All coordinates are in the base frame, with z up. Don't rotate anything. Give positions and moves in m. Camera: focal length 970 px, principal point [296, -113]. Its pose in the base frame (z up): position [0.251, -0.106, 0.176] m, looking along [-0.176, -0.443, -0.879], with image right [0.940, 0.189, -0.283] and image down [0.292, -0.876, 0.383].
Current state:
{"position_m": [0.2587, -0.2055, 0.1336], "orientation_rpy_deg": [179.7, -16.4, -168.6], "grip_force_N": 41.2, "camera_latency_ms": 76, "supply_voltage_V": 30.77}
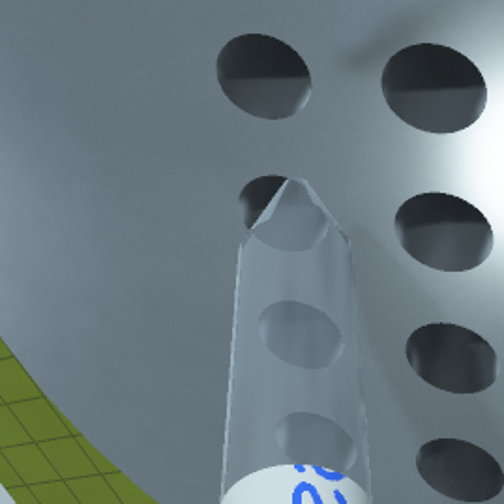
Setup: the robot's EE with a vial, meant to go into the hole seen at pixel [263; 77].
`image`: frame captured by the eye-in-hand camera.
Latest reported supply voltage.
30.77 V
